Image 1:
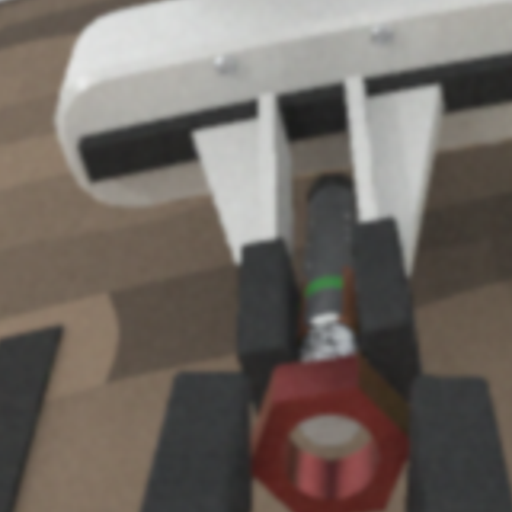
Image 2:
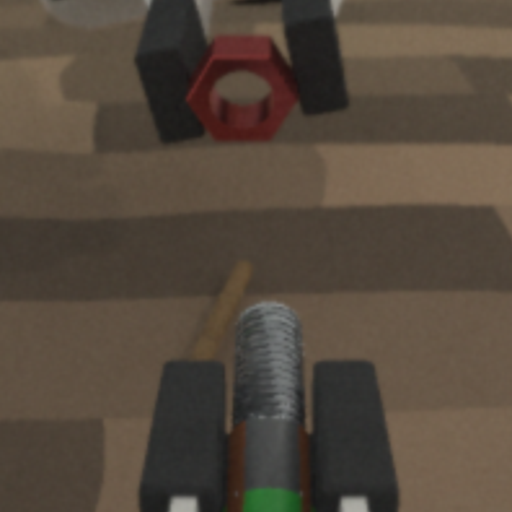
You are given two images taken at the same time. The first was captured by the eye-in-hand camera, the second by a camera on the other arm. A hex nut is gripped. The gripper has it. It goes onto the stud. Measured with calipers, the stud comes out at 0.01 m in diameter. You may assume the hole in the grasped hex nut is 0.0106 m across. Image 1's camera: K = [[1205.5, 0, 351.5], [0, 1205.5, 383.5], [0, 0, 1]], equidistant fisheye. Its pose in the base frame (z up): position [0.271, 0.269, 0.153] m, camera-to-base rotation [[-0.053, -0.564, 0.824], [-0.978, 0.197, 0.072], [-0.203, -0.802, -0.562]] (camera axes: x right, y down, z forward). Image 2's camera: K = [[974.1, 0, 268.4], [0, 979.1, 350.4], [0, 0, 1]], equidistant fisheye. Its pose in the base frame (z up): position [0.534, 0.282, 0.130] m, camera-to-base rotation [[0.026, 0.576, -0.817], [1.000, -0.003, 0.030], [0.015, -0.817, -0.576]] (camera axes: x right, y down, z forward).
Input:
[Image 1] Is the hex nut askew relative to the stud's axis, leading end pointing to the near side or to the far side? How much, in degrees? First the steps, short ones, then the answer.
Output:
Leading end at (330, 419)
10 mm back along its center line: (329, 465)
If it were straight, that would be at (330, 465)
The difference has a component of 0.2 px to the near side
At about 7.88 px/mm, that's 0.2 / 7.88 = 0.0 mm
Its tail end leans asin(0.0 / 10) = 0° that way
=> 0°

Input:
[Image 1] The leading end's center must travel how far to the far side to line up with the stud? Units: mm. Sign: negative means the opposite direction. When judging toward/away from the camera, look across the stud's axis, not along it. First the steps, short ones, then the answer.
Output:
Image 1: leading end at (330, 419), stud at (329, 419)
Image 2: leading end at (241, 100), stud at (268, 327)
Let g be the gap along the axis, d the offset away from image 1's camera, and s the offset to the right in image 1
s ≈ 0.1 mm
In image 1 it looks 0.0 mm out along the axis: 0.5 g + 0.87 d = 0.0
In image 2 it looks 37.1 mm out along the axis: 0.65 g - 0.74 d - 0.16 s = 37.1
Solving: g = 34.5 mm, d = -19.8 mm
=> 19.8
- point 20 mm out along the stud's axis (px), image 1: (328, 493)
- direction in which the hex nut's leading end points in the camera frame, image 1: [0.00, -0.47, 0.88]
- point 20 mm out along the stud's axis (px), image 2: (268, 247)
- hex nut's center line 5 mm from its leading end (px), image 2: (242, 86)
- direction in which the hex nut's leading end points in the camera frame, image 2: [0.00, 0.67, -0.74]
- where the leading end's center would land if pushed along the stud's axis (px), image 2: (236, 217)
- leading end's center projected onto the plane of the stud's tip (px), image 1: (333, 296)

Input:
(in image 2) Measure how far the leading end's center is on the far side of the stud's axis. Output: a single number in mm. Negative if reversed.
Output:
-19.1

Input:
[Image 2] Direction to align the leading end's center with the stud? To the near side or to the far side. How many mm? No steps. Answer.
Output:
far side, 19.1 mm
